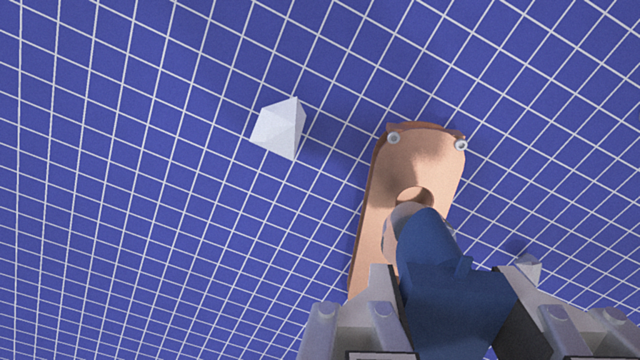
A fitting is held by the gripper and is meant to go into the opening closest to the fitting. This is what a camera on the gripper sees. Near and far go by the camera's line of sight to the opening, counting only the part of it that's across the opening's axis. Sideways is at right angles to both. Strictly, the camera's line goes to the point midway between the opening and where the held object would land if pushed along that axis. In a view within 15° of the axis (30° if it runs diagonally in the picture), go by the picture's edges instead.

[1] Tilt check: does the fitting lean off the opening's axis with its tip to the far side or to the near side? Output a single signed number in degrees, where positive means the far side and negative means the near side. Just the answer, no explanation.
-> 1

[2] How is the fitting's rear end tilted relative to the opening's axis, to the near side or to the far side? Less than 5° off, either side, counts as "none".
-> none

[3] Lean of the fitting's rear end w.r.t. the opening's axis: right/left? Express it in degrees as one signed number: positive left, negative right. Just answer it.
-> 1

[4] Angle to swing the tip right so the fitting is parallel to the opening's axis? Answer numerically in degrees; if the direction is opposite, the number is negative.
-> -1

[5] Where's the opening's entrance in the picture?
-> (414, 203)

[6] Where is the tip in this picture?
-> (408, 215)

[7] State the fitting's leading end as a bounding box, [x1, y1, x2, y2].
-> [391, 201, 425, 229]

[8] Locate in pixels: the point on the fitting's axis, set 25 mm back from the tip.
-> (420, 250)

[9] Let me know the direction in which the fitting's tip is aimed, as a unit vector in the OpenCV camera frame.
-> [0.05, -0.47, 0.88]

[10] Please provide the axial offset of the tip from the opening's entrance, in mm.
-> 11.5

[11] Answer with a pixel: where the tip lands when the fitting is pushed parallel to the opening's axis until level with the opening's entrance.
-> (403, 202)

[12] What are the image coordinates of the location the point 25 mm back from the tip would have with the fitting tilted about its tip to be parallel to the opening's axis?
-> (421, 250)

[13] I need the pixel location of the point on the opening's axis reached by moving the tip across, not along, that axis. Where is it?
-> (420, 215)

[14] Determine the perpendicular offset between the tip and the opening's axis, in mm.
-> 5.8
